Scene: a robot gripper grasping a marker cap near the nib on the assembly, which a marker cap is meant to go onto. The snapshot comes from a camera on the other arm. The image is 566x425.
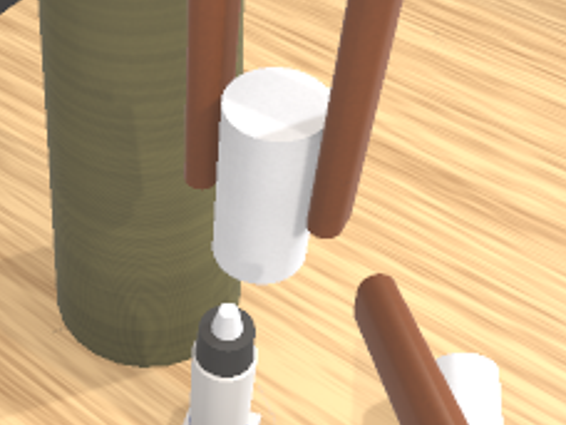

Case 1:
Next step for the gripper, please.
Shift the marker cap 4.5 mm left and 2.0 mm farther from the camera. Then guide it straight on.
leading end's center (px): [258, 248]
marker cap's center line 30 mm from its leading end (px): [274, 127]
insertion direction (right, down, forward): [0.04, 0.61, 0.79]
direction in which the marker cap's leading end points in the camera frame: [0.04, 0.61, 0.79]
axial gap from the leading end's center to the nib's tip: 23.1 mm
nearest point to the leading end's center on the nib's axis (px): [235, 238]
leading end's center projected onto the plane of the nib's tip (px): [249, 320]
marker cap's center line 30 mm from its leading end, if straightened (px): [274, 127]
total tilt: 0°
